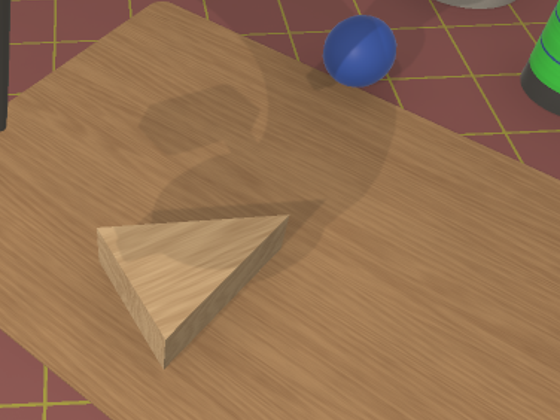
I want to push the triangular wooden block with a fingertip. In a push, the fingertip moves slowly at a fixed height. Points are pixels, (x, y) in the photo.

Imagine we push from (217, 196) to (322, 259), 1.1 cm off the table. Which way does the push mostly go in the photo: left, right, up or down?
right

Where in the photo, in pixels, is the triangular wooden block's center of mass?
(183, 274)

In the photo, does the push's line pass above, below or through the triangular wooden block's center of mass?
Above it

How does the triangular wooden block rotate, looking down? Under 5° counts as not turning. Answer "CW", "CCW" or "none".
CW
